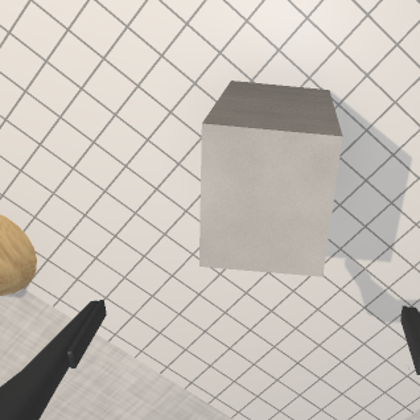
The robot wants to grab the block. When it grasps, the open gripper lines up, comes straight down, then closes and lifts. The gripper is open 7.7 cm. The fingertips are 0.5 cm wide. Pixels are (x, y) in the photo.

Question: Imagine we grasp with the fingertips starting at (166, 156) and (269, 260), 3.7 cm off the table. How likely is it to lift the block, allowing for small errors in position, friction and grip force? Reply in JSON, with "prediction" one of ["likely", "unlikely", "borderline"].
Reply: {"prediction": "unlikely"}
